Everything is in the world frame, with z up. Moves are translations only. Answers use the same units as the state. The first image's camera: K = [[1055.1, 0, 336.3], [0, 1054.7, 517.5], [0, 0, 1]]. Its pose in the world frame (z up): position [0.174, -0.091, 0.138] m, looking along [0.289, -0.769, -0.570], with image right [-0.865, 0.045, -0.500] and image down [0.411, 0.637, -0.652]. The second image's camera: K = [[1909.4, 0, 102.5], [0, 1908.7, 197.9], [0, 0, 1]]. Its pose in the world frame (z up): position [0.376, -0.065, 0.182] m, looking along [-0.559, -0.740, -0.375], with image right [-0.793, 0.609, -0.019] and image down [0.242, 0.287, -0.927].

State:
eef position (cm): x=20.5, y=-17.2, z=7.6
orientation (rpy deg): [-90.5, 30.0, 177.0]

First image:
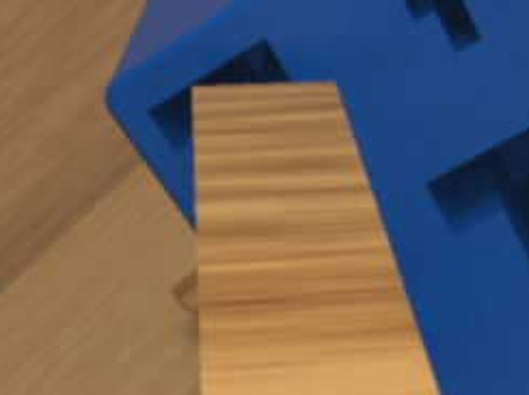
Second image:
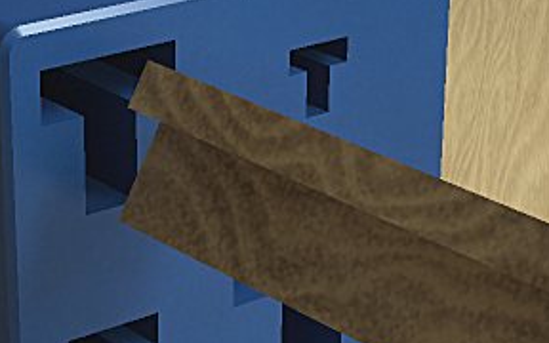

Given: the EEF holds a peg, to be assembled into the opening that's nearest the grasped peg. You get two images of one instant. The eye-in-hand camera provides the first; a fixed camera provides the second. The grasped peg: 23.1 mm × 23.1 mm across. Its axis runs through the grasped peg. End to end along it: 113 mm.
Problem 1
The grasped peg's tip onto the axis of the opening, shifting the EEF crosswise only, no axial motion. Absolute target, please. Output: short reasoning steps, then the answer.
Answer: Now at x=20.5, y=-17.2, z=7.6
Move by x=0.4, y=0.0, z=0.2
x: 20.5 + 0.4 = 20.9
y: -17.2 + 0.0 = -17.2
z: 7.6 + 0.2 = 7.8
So: x=20.9, y=-17.2, z=7.8
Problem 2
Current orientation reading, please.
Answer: [-90.5, 30.0, 177.0]
